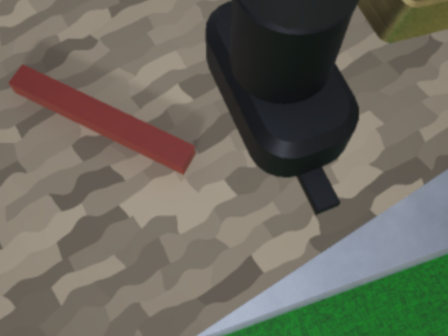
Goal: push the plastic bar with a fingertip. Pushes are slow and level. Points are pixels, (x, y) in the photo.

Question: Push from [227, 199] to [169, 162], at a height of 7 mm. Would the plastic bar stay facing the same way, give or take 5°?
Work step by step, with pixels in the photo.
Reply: In the photo, it goes mostly left.
The center of mass is at [100, 117].
The push's line passes through the center of mass.
Pushing left, through the center of mass, slides it with almost no turn.
Answer: Yes.
